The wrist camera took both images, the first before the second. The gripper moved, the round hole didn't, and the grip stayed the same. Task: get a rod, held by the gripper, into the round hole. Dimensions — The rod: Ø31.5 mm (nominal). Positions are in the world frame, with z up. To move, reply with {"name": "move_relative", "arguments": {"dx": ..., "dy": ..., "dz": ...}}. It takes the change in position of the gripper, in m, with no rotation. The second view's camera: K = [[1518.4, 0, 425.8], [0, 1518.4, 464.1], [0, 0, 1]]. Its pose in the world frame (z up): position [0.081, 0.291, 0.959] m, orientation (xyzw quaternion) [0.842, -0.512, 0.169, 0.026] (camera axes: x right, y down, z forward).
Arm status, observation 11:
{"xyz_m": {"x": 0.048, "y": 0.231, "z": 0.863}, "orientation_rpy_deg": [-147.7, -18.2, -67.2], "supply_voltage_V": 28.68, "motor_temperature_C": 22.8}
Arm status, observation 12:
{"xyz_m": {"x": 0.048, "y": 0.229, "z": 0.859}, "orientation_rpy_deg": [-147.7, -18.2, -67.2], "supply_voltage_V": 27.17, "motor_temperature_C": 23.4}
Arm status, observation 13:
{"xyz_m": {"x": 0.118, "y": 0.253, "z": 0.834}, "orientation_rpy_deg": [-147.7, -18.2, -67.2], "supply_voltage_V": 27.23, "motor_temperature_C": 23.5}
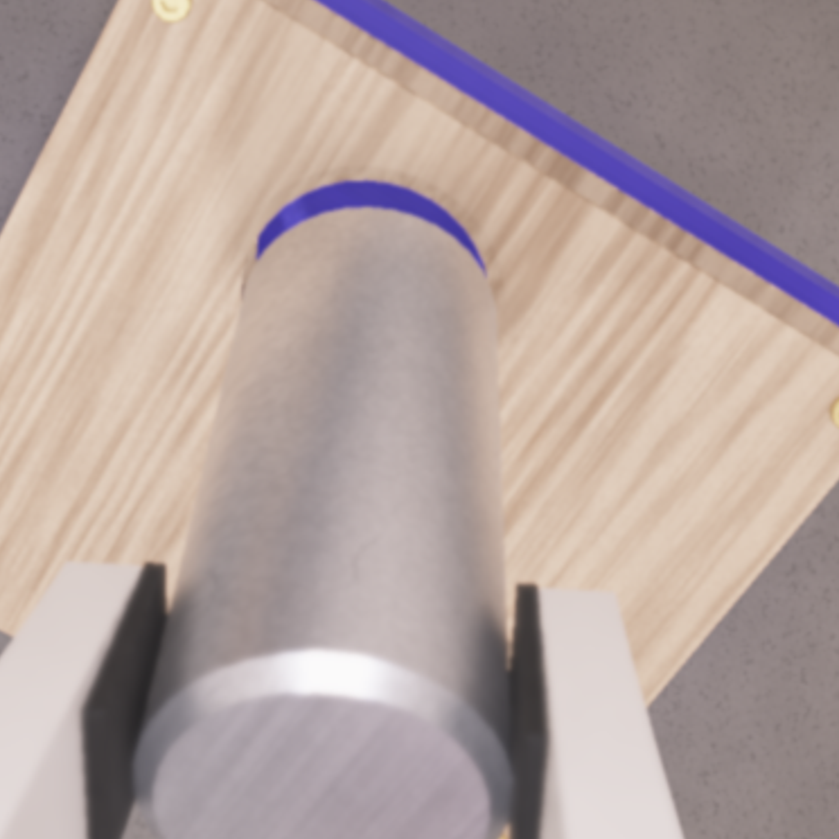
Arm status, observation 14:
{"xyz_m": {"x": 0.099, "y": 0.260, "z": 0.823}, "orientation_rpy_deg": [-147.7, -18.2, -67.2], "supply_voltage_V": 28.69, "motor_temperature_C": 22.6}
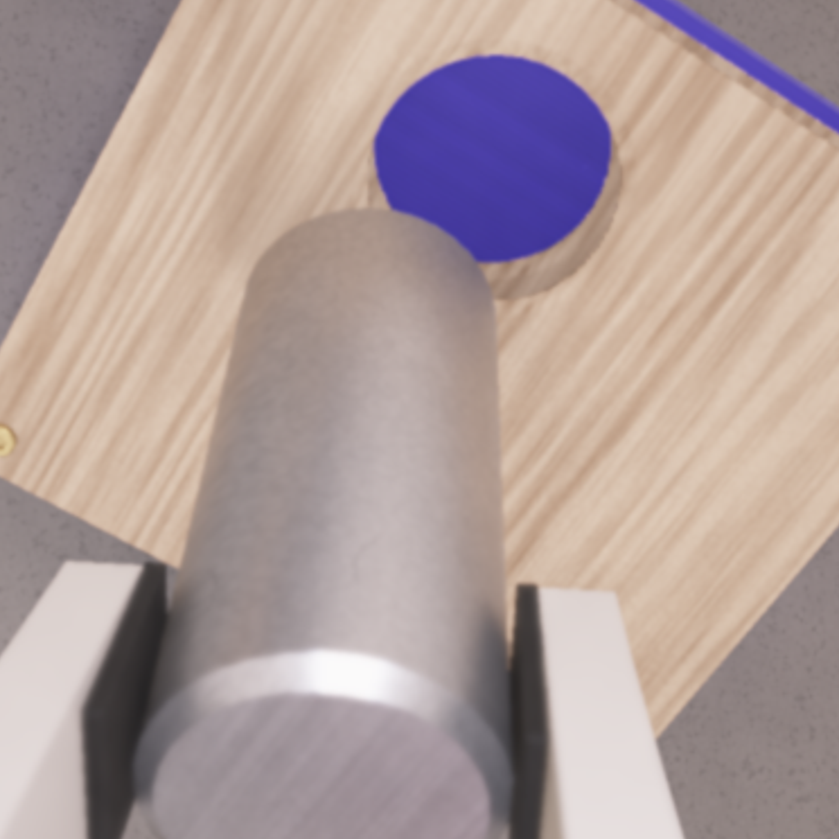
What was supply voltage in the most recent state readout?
28.69 V
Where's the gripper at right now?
{"x": 0.099, "y": 0.260, "z": 0.823}
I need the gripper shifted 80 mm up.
{"name": "move_relative", "arguments": {"dx": 0.000, "dy": 0.000, "dz": 0.080}}
